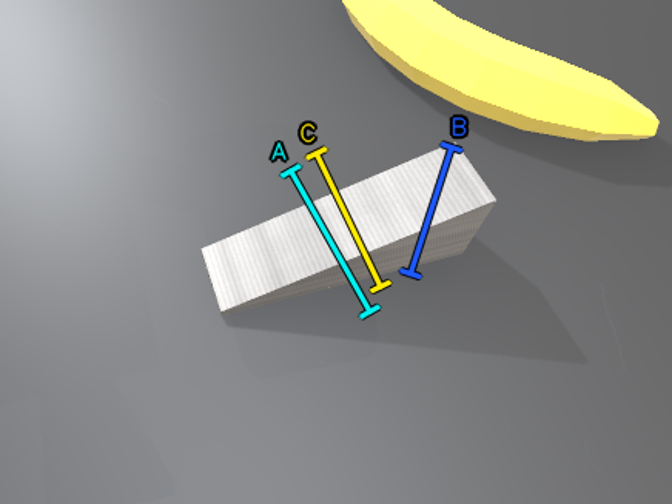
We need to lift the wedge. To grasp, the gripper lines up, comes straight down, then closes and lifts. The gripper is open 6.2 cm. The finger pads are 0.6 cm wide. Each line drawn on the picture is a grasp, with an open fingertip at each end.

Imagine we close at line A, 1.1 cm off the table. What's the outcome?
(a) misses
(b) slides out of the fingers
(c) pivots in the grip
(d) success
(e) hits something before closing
d
